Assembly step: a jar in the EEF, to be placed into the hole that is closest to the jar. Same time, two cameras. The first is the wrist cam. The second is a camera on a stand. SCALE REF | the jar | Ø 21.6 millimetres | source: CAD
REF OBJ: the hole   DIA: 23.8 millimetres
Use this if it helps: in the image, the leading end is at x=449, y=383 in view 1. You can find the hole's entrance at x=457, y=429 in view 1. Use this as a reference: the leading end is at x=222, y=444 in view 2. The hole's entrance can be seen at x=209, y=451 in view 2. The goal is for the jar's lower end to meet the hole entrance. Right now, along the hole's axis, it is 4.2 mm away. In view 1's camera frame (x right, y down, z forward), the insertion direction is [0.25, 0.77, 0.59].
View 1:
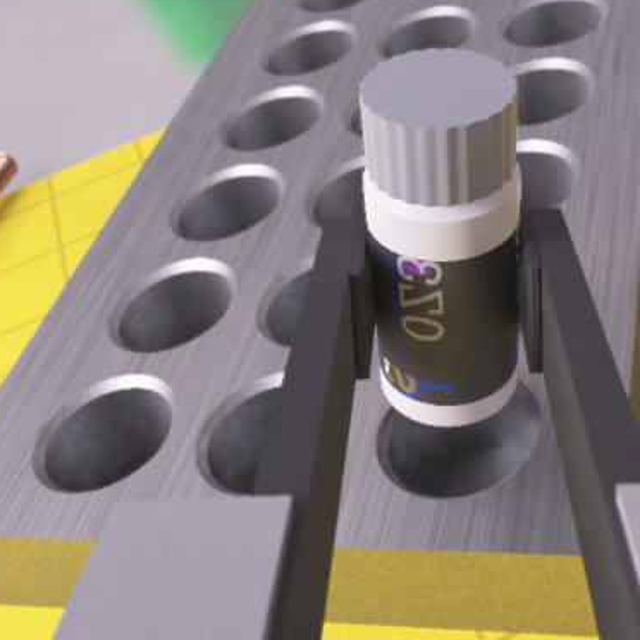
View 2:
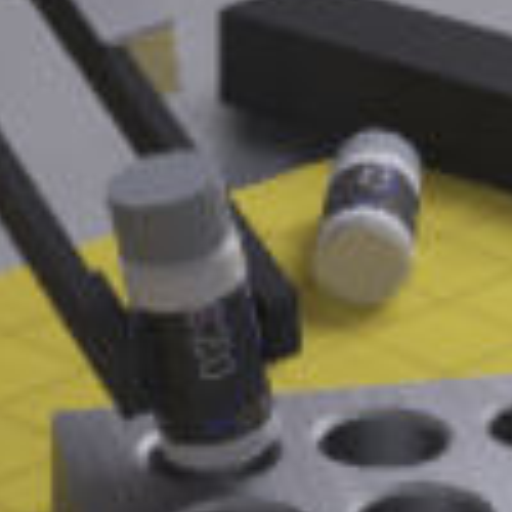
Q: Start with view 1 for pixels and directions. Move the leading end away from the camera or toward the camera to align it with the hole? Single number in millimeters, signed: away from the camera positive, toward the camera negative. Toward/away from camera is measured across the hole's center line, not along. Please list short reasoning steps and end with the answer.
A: View 1: leading end at x=449, y=383, hole at x=457, y=429
View 2: leading end at x=222, y=444, hole at x=209, y=451
Let g be the gap along the axis, d the offset away from view 1's camera, and s the offset to the right in view 1
s ≈ 1.1 mm
In view 1 it looks 7.3 mm out along the axis: 0.68 g + 0.73 d = 7.3
In view 2 it looks 1.3 mm out along the axis: 0.9 g - 0.37 d - 0.25 s = 1.3
Solving: g = 4.2 mm, d = 6.1 mm
Answer: -6.1
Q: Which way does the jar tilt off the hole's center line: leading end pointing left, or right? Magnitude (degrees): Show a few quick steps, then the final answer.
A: Leading end at x=449, y=383
50 mm back along its center line: x=439, y=119
If it were straight, that would be at x=363, y=128
The difference has a component of 74.7 px right
At about 7.5 px/mm, that's 74.7 / 7.5 = 10.0 mm
Its upper end leans asin(10.0 / 50) = 12° that way, so its leading end points left
Answer: left, 12°
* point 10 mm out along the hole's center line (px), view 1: x=442, y=386
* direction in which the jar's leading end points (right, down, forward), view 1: [0.04, 0.79, 0.61]
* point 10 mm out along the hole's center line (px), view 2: x=209, y=402
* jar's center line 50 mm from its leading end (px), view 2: x=167, y=203
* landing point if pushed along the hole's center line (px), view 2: x=222, y=465
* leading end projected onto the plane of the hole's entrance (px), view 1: x=455, y=401
